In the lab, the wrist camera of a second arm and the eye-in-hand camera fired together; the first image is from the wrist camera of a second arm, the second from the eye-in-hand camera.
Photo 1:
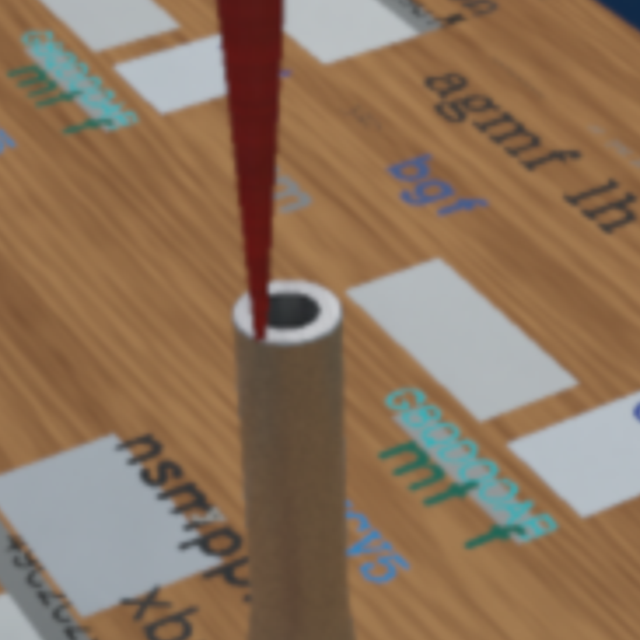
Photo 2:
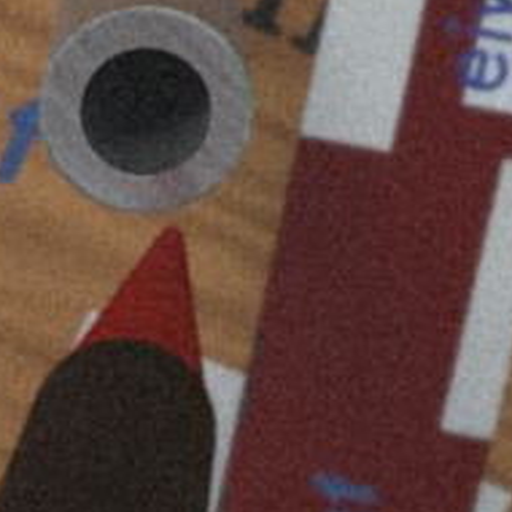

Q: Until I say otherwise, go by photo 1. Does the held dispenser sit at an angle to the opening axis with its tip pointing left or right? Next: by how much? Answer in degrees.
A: Left, 1°
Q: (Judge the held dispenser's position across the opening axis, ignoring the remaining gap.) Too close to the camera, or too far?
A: Too close.
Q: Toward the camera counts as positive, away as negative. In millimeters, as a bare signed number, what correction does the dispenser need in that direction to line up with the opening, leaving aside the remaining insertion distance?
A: -8.9
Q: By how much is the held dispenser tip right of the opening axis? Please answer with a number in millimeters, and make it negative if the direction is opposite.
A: -4.2
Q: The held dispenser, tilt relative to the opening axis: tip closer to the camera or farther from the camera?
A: Closer
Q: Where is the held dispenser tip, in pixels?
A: [260, 337]
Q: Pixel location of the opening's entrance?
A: [287, 310]
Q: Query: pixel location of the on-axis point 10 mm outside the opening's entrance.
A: [284, 253]
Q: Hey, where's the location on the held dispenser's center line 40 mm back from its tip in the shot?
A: [252, 75]
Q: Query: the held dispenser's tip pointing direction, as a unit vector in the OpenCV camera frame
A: [-0.01, 0.78, 0.63]
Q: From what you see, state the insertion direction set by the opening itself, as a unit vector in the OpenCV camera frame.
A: [0.01, 0.71, 0.71]
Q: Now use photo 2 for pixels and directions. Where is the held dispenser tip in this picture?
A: [171, 237]
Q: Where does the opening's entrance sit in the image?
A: [145, 111]
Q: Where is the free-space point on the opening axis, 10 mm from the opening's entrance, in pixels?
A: [144, 145]
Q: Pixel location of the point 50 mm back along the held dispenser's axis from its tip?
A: [128, 407]
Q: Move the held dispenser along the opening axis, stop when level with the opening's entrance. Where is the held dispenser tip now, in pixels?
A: [171, 231]
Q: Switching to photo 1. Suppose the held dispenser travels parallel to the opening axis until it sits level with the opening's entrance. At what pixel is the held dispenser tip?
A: [260, 346]
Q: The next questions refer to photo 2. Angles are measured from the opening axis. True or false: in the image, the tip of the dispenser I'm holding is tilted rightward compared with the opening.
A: True
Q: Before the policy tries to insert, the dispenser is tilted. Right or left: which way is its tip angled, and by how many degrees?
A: Right, 3 degrees
